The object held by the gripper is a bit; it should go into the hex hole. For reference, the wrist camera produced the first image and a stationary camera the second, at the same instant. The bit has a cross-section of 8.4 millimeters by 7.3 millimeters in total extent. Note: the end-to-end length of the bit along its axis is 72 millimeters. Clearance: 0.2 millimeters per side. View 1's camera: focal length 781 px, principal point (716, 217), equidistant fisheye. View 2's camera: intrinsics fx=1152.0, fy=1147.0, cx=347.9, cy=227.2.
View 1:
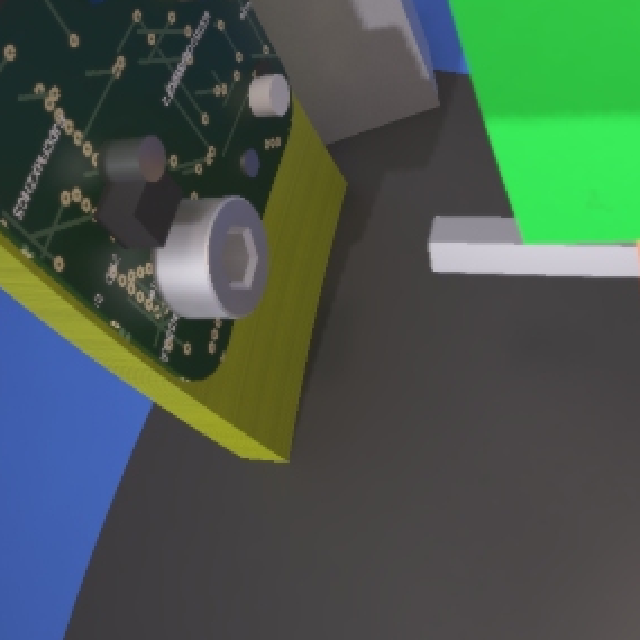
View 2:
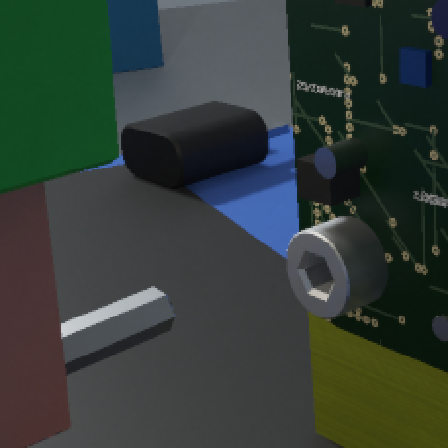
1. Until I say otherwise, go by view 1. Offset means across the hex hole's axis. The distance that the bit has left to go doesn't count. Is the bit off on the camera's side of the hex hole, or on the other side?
the camera's side

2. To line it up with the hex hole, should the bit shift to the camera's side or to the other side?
the other side

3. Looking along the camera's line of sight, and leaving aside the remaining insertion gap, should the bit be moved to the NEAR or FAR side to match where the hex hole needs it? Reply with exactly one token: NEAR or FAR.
FAR

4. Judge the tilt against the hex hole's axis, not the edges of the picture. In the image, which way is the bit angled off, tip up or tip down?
Tip up

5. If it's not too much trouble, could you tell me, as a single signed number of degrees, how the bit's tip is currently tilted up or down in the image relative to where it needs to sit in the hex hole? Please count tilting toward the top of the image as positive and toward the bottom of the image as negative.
+3°

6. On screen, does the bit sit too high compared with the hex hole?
Yes

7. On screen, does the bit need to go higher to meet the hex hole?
No
